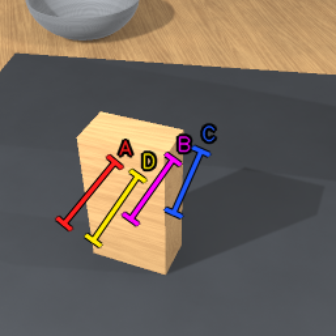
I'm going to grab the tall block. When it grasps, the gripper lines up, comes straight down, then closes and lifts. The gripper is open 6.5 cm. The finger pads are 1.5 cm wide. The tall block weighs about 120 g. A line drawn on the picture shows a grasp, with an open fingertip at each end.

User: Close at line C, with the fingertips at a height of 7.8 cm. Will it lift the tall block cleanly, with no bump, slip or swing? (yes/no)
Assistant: yes
